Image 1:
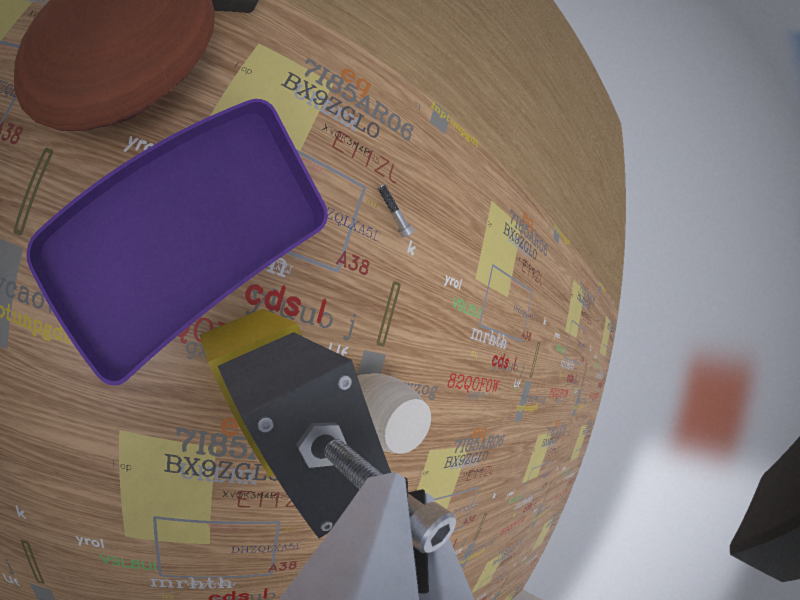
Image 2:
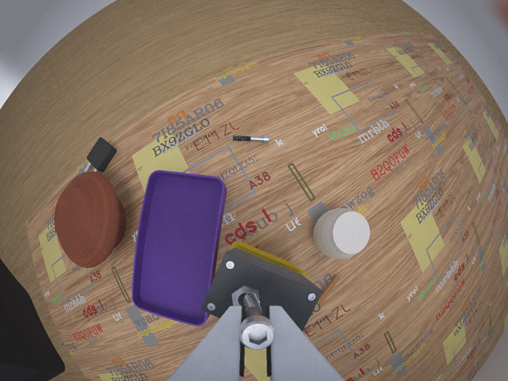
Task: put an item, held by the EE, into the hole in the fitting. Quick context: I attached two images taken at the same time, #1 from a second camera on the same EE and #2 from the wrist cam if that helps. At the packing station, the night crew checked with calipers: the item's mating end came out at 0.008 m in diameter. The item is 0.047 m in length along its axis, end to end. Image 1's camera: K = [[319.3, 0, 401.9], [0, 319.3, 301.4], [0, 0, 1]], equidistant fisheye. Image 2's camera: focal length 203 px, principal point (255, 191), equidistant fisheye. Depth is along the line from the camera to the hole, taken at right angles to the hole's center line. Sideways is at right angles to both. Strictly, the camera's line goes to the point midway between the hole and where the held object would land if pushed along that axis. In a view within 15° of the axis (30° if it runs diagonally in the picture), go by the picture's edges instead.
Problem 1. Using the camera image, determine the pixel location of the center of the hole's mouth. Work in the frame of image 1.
(323, 446)
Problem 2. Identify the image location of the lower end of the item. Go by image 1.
(334, 449)
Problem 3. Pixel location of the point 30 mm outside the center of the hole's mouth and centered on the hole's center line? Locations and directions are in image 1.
(376, 495)
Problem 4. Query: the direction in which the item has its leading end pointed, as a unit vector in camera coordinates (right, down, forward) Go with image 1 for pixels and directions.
[-0.66, -0.14, 0.74]
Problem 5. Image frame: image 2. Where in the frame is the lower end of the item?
(250, 298)
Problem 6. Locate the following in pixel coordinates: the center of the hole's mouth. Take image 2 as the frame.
(245, 300)
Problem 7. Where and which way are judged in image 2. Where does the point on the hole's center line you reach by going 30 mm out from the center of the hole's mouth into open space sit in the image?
(242, 320)
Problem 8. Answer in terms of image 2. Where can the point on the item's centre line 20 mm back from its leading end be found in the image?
(253, 310)
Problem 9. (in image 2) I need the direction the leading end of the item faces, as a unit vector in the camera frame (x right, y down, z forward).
[-0.07, 0.22, 0.97]
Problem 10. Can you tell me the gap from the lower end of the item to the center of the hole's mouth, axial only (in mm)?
1.4
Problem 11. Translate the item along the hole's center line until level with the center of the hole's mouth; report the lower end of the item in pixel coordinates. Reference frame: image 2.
(251, 297)
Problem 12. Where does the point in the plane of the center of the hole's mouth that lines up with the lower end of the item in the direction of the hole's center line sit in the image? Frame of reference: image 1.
(332, 447)
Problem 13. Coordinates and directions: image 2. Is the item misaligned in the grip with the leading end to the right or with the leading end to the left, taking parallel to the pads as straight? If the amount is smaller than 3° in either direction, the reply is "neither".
Left
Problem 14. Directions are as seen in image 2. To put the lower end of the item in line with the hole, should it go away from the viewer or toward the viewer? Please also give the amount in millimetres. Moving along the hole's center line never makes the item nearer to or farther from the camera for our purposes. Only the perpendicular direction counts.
1.9 mm away
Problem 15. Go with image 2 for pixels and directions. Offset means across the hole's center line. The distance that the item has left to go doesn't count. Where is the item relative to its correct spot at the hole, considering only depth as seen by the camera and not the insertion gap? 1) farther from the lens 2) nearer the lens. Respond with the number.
2
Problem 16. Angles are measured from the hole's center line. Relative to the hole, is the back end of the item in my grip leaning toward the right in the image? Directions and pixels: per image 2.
Yes
